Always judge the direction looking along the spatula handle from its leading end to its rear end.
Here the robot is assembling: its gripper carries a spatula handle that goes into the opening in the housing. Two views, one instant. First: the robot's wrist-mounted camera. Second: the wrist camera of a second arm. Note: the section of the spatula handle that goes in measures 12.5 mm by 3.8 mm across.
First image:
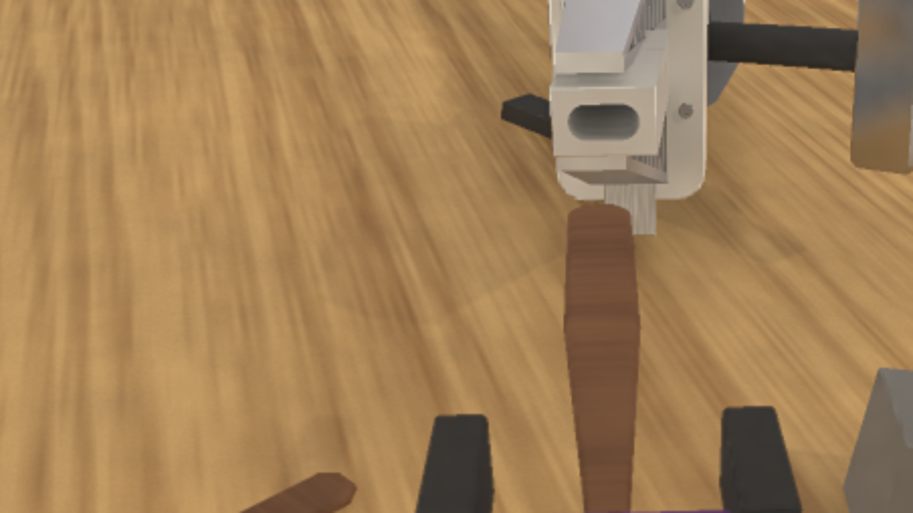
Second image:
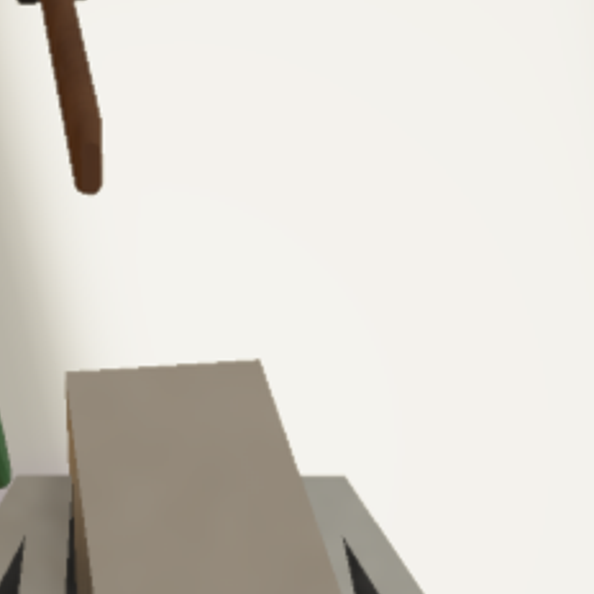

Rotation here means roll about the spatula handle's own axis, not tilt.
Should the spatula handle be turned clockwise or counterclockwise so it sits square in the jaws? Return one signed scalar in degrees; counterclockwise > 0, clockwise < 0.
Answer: 0
